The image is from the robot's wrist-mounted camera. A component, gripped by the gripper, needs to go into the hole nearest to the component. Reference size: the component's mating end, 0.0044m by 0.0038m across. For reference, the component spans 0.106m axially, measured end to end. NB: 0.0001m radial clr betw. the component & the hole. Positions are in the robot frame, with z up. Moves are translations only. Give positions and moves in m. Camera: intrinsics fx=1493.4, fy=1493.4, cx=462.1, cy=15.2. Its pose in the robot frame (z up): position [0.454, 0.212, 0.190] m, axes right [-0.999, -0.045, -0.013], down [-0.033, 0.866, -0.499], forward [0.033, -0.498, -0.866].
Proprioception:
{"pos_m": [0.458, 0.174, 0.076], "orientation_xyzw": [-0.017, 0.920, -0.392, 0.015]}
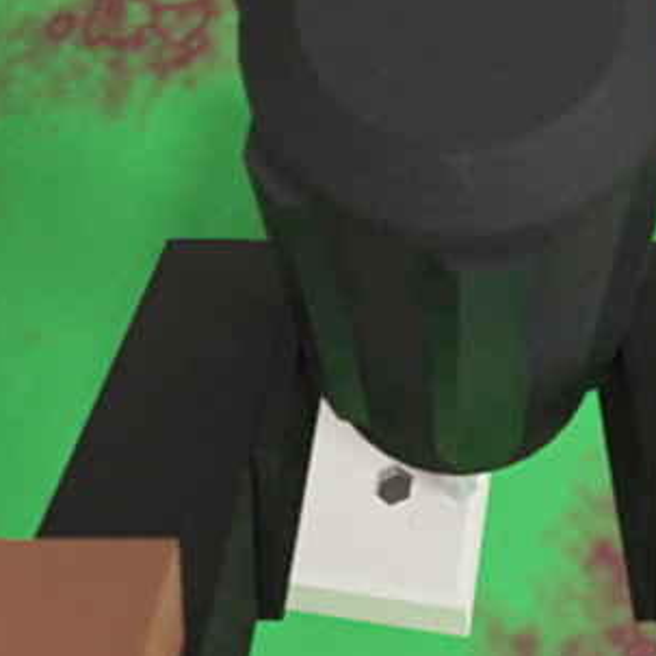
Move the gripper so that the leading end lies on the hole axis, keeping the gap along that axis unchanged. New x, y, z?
[0.465, 0.174, 0.076]
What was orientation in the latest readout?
[-0.017, 0.920, -0.392, 0.015]
